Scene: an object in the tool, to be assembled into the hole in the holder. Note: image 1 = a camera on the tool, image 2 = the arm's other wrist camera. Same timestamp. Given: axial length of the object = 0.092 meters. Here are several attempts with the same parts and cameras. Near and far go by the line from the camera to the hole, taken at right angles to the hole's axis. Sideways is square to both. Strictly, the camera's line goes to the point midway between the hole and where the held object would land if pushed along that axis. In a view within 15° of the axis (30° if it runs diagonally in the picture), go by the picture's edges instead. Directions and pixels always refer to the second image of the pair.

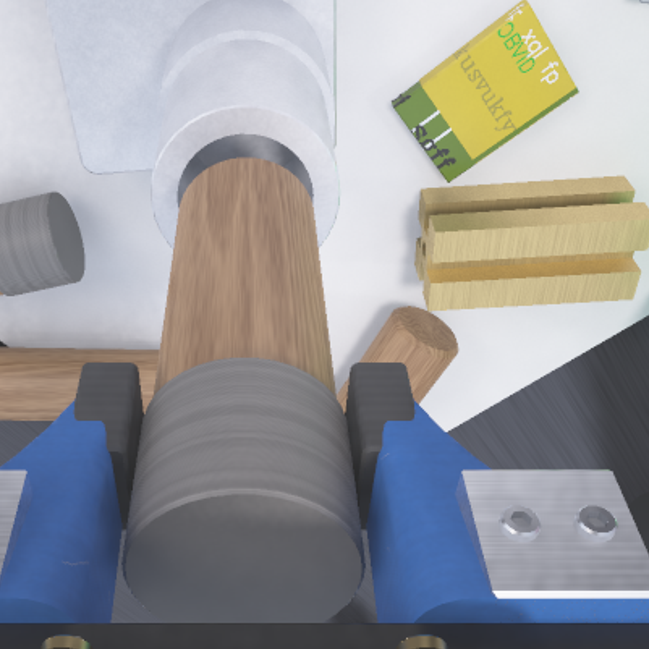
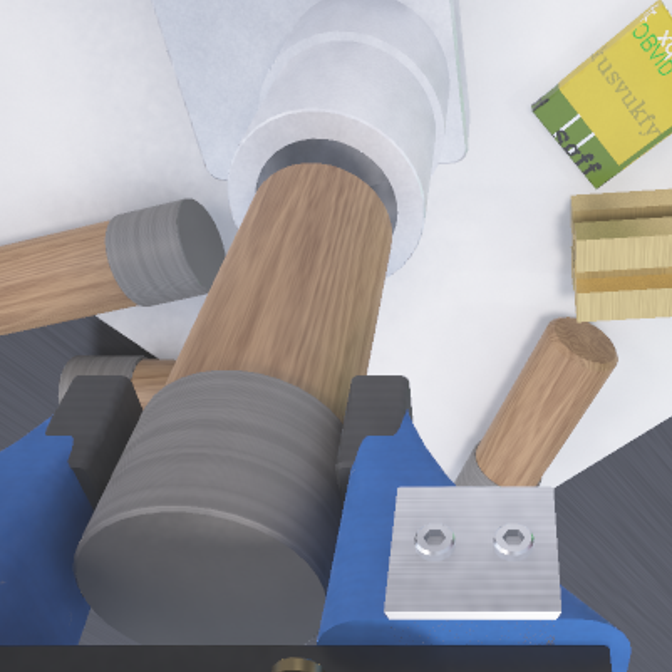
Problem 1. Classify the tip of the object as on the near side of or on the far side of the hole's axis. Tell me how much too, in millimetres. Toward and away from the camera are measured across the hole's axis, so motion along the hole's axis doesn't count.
far side, 0.3 mm
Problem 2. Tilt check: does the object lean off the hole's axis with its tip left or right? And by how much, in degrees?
0°
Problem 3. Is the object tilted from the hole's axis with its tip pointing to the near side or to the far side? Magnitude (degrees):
0°
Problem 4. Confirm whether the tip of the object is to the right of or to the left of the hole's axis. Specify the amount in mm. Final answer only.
right, 0.4 mm
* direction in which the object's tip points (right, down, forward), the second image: [0.01, -0.67, 0.74]
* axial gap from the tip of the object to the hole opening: 7.2 mm

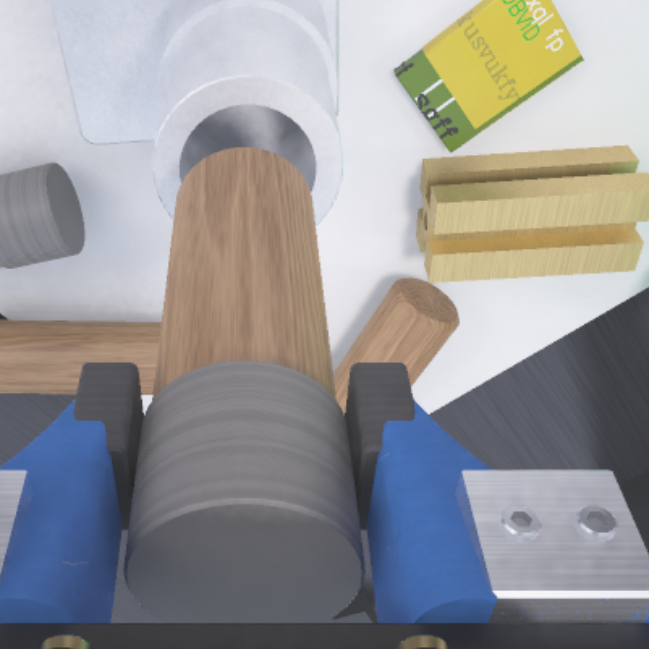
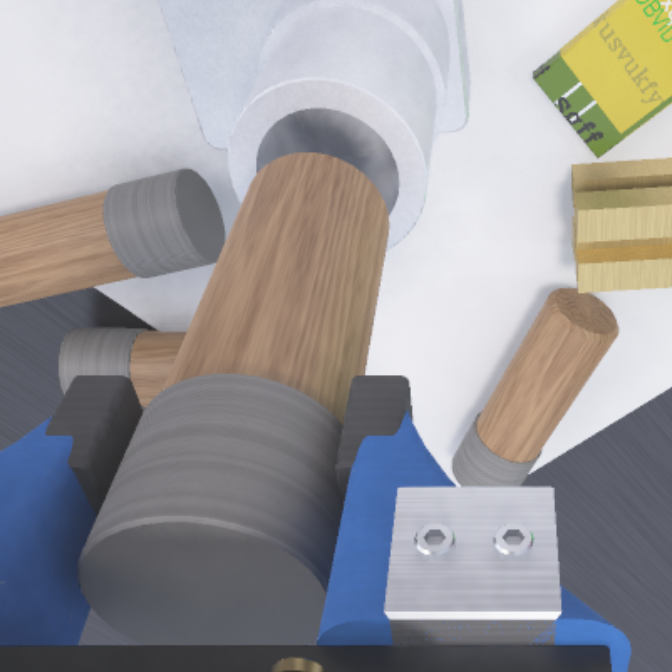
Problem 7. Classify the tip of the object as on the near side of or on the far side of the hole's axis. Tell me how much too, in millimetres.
far side, 2.8 mm
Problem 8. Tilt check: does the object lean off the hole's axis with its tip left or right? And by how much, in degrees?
0°
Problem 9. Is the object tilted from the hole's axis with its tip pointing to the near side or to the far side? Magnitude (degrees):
0°
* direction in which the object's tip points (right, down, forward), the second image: [0.00, -0.70, 0.72]
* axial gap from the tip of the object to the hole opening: 10.1 mm

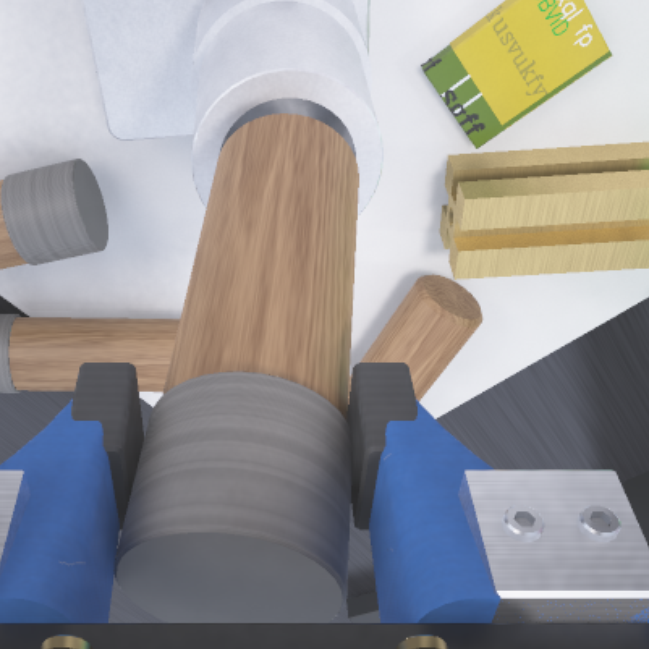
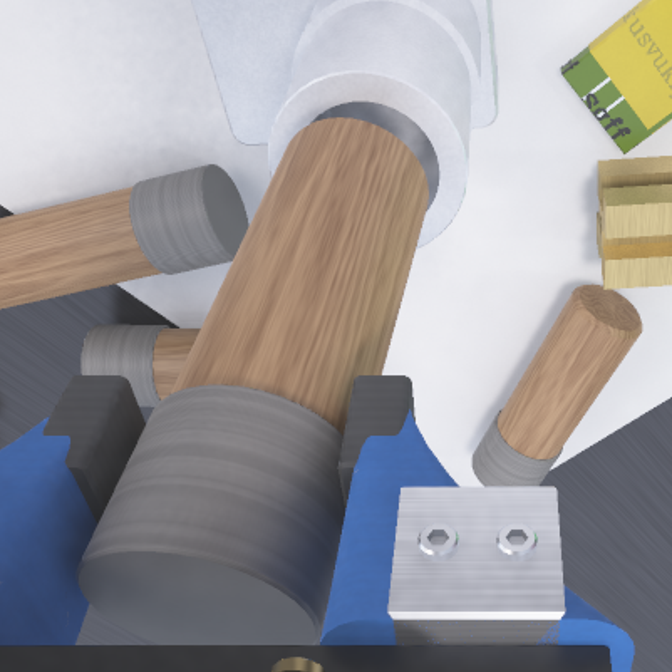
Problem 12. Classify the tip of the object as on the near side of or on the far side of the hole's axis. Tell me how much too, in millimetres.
near side, 3.8 mm
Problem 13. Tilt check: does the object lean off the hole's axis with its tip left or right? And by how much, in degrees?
right, 4°
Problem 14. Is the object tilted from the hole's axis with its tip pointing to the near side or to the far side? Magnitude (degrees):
near side, 9°
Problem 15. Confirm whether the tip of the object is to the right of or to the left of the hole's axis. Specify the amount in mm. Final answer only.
left, 1.7 mm
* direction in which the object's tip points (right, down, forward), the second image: [0.12, -0.78, 0.62]
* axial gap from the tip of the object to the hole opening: 11.1 mm

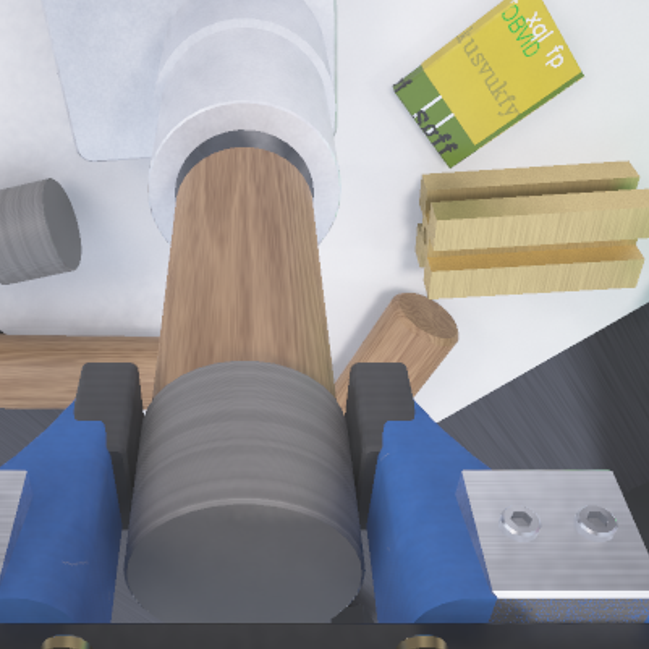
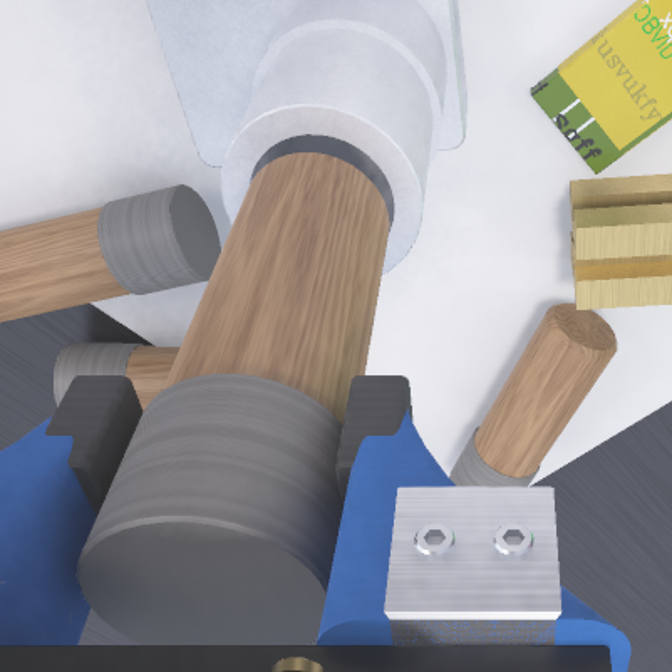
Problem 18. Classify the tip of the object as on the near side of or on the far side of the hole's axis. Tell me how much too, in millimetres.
0.0 mm
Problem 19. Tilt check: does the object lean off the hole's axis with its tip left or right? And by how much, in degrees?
0°
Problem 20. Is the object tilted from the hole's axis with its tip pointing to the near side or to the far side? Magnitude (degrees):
0°
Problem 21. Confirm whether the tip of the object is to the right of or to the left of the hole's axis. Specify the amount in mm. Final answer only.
0.0 mm
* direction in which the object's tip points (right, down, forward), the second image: [0.00, -0.70, 0.72]
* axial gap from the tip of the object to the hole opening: 4.5 mm

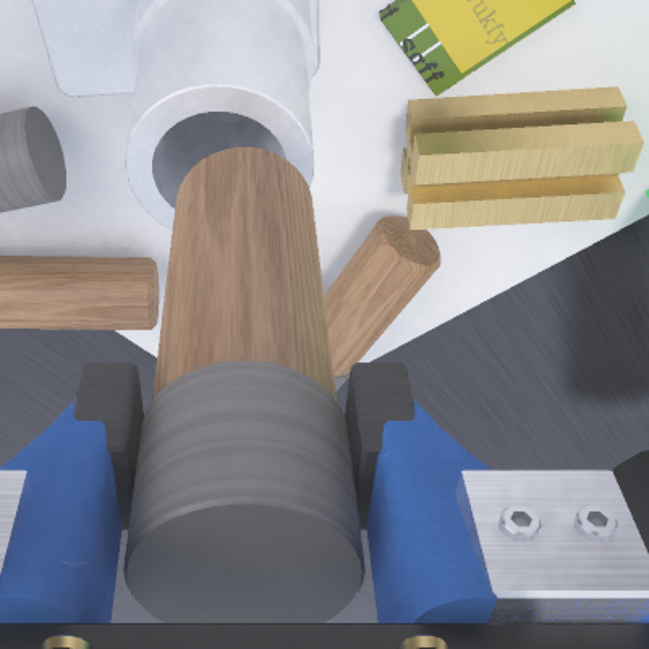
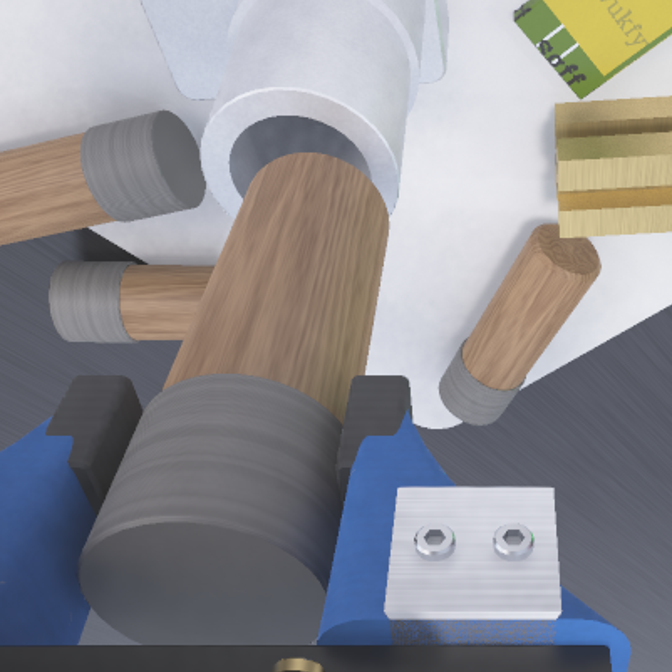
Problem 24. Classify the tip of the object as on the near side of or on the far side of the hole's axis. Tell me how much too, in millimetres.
near side, 2.1 mm
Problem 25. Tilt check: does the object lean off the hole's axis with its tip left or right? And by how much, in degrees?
right, 3°
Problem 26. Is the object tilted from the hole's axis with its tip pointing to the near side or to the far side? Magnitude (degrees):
far side, 9°
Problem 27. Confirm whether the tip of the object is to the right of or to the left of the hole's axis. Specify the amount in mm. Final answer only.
right, 4.9 mm
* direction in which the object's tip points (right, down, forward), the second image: [0.00, -0.70, 0.72]
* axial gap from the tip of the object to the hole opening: 12.3 mm
